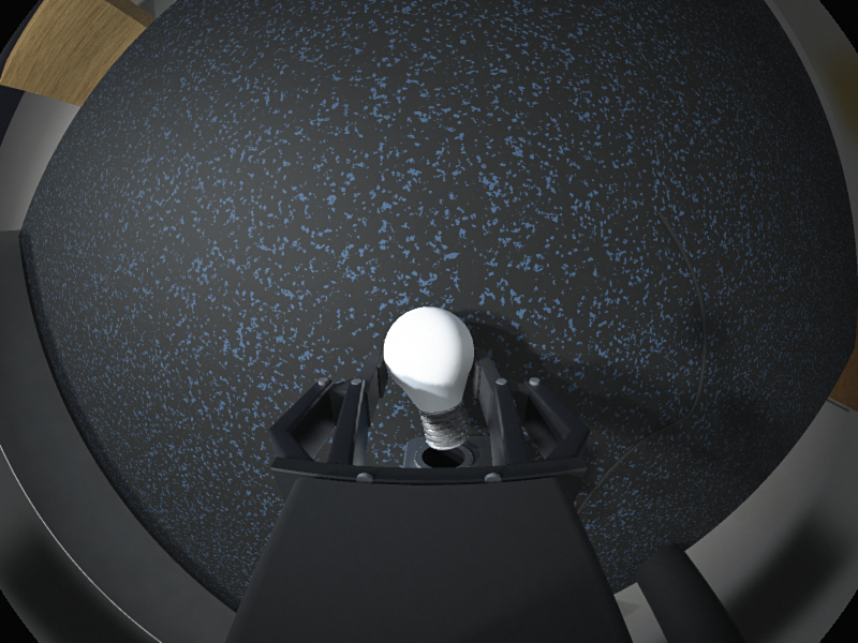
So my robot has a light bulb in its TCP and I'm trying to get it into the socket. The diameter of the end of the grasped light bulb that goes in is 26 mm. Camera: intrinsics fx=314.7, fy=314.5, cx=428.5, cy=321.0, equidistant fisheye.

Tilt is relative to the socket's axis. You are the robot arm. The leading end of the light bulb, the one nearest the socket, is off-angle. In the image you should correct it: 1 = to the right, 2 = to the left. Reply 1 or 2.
2
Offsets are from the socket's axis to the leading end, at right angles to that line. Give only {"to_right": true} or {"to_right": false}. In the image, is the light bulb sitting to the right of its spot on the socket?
{"to_right": true}
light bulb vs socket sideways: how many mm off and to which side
2.3 mm, right
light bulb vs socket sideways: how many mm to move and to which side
2.3 mm, left
